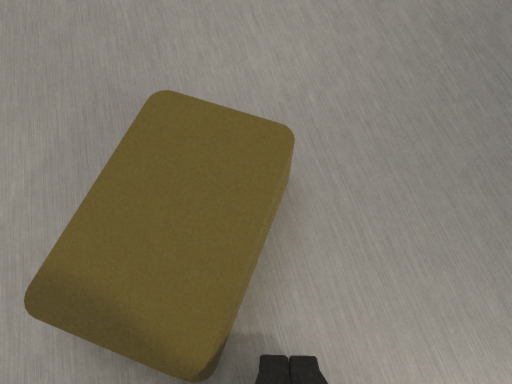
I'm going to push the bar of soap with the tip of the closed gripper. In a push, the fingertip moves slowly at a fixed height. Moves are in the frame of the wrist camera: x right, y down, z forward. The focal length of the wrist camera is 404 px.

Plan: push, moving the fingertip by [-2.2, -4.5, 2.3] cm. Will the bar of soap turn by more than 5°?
Yes.
